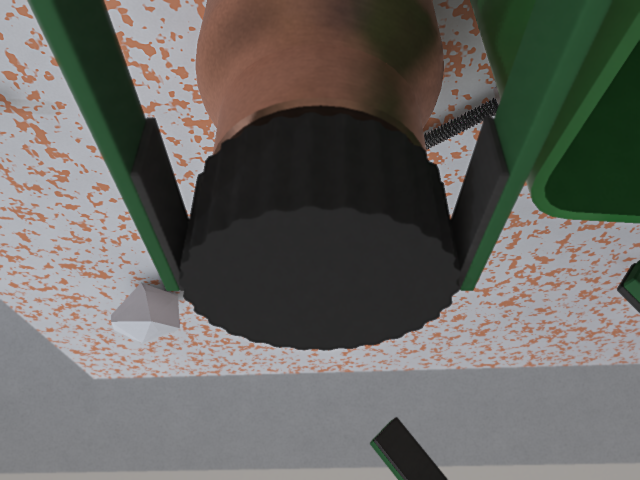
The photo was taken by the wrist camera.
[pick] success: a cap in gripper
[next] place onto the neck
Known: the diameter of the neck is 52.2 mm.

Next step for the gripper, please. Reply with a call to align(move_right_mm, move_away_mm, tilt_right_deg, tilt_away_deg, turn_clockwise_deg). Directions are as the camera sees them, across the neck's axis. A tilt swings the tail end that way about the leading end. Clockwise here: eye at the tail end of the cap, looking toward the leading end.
align(0.0, 0.1, 0, 0, 0)
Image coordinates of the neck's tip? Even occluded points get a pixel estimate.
(319, 188)
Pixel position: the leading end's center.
(319, 208)
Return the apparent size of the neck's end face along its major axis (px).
210
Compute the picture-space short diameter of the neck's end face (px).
141
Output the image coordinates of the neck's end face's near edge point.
(319, 105)
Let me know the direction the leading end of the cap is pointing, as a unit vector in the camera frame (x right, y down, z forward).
[0.00, -0.81, 0.58]
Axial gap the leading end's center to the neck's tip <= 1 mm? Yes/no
No
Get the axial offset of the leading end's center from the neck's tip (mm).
6
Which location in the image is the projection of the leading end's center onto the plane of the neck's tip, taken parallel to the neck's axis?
(319, 187)
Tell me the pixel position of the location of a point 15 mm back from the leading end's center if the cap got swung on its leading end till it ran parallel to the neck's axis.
(319, 262)
